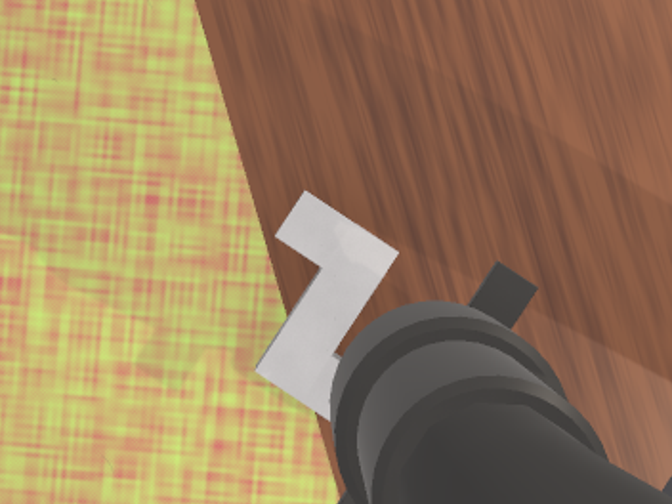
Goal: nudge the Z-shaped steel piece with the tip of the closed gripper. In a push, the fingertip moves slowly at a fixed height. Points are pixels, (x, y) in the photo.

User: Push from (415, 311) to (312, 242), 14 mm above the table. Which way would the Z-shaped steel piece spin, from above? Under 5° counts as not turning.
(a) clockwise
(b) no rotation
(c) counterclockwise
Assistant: c
